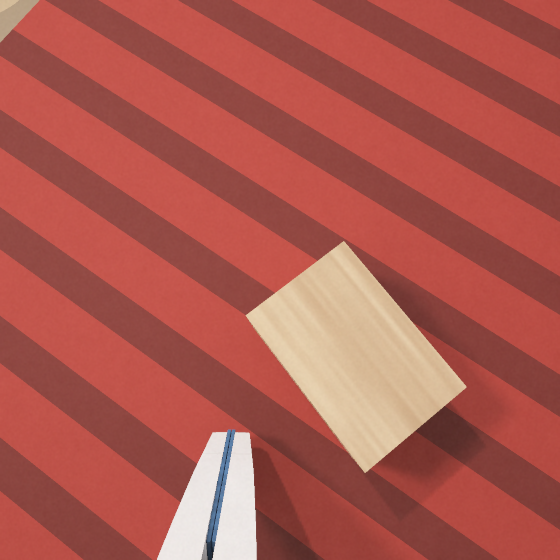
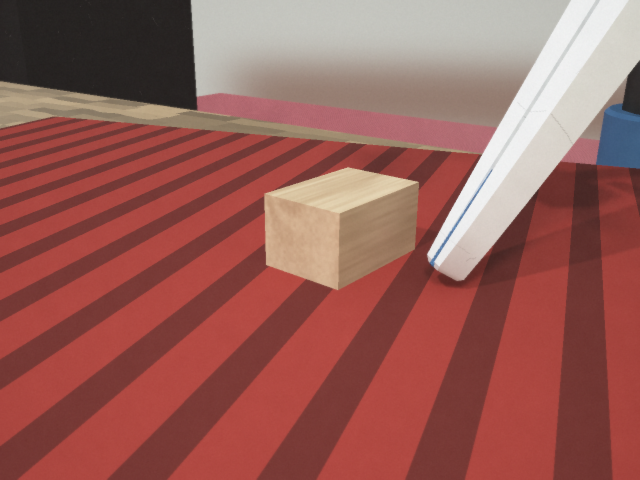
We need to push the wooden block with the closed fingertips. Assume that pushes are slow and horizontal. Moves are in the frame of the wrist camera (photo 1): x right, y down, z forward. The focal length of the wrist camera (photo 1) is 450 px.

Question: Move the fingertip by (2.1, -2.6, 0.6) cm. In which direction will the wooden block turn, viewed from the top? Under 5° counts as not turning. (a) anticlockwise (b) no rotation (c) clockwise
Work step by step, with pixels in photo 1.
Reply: The push goes from (232, 444) to (300, 356).
In photo 1, it goes mostly up.
The center of mass is at (347, 353). Projected to the push's height, it's at (343, 355).
The push's line passes left of the center of mass.
Pushing up, left of the center of mass, turns it clockwise.
Answer: c

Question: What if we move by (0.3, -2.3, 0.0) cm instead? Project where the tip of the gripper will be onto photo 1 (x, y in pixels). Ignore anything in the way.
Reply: (242, 371)

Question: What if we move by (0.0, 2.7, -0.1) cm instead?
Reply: (232, 532)

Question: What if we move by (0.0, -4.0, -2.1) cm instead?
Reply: (224, 320)

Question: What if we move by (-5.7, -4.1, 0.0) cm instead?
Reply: (49, 313)

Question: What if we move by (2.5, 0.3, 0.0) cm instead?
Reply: (314, 452)
